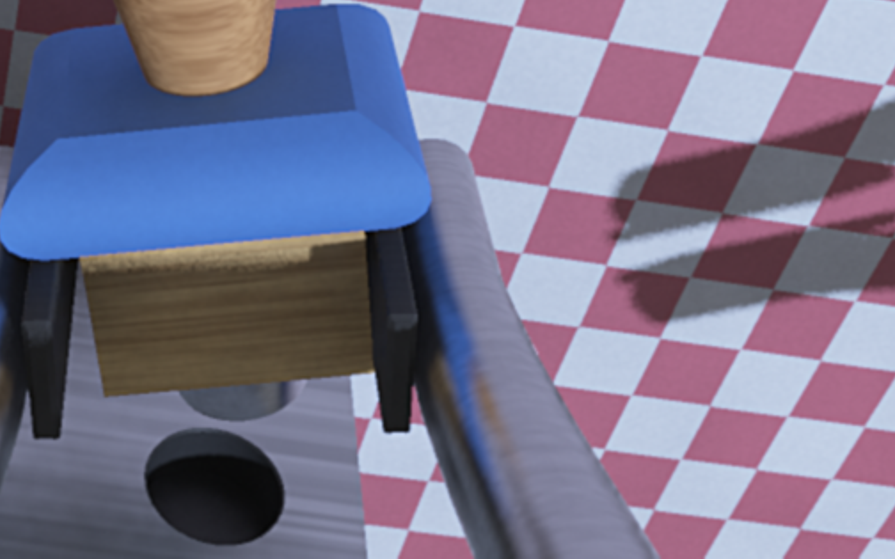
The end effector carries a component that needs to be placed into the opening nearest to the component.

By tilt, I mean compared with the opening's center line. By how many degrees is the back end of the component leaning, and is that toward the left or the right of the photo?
20°, toward the left.
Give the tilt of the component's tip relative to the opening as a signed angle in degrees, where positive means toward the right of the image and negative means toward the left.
+20°
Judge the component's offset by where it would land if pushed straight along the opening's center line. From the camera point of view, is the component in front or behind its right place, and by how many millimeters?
Behind, 2 mm
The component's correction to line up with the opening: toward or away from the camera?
Toward
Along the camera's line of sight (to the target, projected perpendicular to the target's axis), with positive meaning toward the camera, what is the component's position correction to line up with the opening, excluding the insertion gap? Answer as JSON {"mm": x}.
{"mm": 2}
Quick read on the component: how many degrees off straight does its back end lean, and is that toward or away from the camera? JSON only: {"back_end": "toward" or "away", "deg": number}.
{"back_end": "away", "deg": 5}
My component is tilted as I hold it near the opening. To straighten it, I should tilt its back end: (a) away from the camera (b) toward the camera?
b
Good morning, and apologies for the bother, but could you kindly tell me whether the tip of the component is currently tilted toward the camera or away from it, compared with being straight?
Toward
